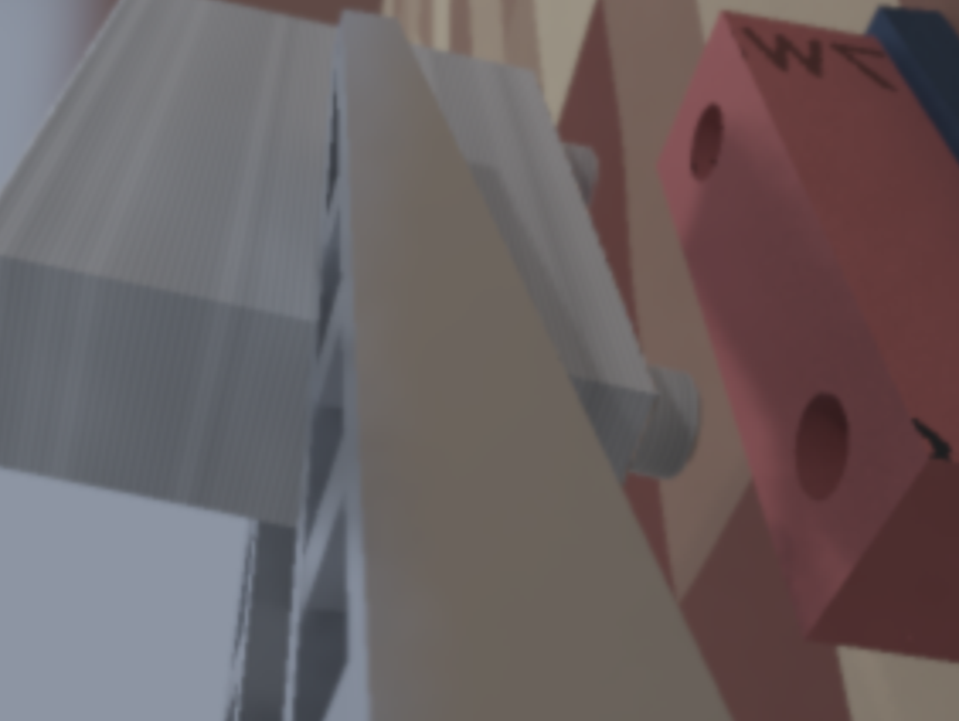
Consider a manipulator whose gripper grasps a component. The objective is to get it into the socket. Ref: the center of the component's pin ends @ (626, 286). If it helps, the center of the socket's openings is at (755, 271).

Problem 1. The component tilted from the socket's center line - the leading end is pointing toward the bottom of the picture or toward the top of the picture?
Down

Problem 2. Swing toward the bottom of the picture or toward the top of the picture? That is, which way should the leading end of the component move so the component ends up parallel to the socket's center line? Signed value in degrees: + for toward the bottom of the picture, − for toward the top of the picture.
-3

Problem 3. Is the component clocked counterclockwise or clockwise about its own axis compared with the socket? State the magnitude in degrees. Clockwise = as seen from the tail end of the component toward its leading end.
12° counterclockwise

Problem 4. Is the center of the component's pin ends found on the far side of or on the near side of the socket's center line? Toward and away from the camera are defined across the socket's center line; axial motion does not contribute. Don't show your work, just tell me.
Near side

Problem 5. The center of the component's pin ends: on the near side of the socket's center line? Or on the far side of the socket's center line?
Near side

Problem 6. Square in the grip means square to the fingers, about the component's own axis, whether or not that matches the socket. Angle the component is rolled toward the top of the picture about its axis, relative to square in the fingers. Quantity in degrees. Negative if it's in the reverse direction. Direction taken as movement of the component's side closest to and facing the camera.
+18
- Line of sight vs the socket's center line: 67°
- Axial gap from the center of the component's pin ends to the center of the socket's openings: 12 mm
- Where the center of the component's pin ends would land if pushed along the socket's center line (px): (768, 309)
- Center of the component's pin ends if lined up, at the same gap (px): (618, 248)
